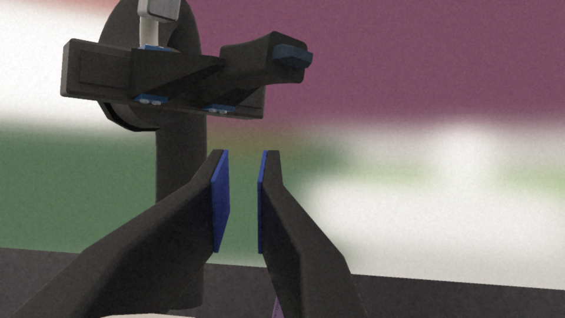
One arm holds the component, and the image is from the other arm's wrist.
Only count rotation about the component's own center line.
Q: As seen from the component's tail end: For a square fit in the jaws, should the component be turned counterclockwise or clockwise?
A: Clockwise
